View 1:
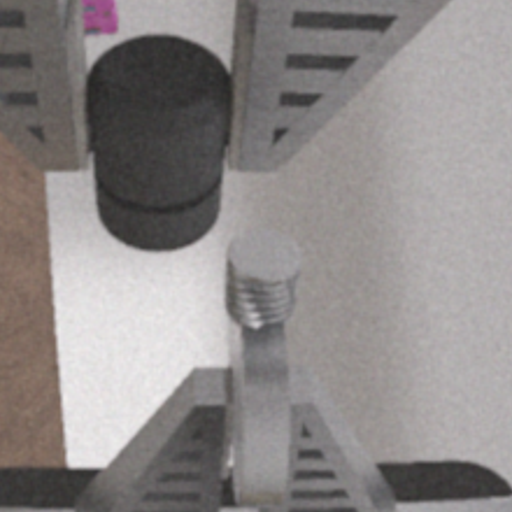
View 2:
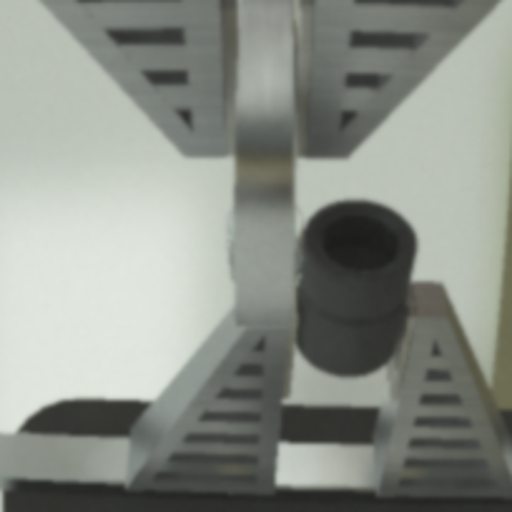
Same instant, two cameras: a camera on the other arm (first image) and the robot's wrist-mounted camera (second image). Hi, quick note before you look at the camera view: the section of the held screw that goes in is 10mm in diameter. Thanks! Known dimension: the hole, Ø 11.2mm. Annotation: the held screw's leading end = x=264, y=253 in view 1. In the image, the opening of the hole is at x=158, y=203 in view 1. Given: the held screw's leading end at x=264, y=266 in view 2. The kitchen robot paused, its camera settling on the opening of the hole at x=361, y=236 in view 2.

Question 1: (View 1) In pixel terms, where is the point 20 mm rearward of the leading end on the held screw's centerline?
x=255, y=351
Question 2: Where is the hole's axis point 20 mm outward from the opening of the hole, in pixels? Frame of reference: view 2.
x=377, y=126
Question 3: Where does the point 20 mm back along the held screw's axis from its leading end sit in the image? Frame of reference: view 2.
x=265, y=174
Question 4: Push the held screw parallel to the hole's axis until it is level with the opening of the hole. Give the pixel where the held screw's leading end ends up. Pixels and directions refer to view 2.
x=264, y=271
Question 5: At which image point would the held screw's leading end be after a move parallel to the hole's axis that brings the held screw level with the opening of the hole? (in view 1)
x=265, y=249
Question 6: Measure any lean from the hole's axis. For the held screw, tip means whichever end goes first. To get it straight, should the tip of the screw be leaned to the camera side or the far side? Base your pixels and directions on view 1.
Lean it 10° to the camera side.
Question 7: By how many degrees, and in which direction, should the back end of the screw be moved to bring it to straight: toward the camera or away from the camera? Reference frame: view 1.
10°, away from the camera
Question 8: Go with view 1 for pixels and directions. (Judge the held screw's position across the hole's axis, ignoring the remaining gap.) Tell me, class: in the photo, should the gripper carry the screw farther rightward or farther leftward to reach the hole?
It should carry it farther leftward.
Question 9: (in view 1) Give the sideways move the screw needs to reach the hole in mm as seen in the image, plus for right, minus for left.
-14.2 mm
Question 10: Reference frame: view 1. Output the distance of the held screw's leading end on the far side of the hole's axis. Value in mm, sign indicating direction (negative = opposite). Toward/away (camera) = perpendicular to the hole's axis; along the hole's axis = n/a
-5.9
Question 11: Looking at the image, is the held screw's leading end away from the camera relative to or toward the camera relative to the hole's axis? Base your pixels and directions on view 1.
toward
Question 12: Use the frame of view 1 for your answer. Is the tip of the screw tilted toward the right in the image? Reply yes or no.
no
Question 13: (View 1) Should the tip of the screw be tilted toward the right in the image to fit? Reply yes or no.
yes
